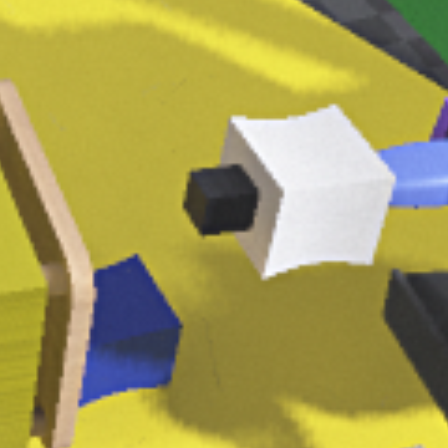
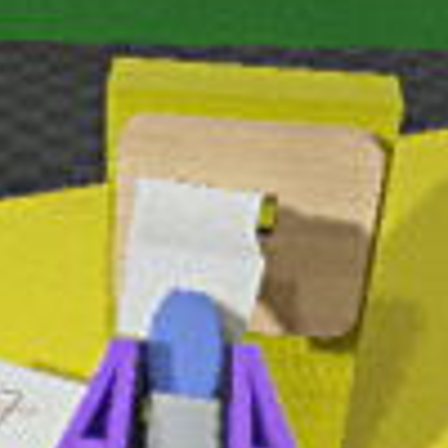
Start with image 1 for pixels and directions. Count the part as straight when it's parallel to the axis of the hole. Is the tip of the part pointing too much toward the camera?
Yes
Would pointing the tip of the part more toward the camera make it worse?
Yes
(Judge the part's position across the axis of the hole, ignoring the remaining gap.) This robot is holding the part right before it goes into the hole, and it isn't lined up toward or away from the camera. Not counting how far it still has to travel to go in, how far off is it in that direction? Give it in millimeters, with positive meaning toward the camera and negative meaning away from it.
+17.4 mm
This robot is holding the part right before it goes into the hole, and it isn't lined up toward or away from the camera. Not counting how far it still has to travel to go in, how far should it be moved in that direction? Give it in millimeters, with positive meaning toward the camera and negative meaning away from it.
-17.4 mm
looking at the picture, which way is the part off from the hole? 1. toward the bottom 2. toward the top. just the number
2
